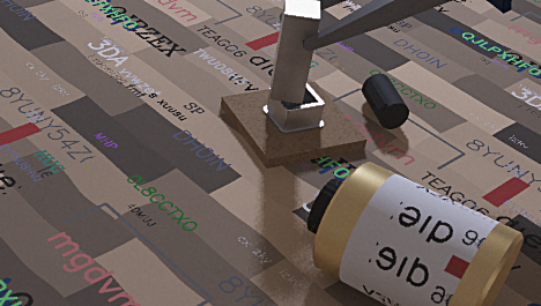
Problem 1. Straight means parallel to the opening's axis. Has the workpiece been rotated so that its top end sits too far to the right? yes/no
yes
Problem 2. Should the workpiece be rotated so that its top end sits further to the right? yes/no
no
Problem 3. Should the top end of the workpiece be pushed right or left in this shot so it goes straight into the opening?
Left.
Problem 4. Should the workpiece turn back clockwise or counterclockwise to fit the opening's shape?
counterclockwise
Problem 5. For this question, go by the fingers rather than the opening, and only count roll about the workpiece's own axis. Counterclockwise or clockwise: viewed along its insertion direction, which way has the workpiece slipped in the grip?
It has slipped clockwise in the grip.
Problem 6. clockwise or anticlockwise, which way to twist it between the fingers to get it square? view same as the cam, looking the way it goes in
anticlockwise
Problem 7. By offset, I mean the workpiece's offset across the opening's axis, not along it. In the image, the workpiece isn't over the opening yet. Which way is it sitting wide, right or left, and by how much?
Left, 7.0 mm
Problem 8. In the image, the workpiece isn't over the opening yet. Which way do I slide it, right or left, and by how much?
Right, 7.0 mm
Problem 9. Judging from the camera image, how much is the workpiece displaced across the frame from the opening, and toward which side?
7.0 mm toward the left
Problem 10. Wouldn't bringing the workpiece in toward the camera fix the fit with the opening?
No
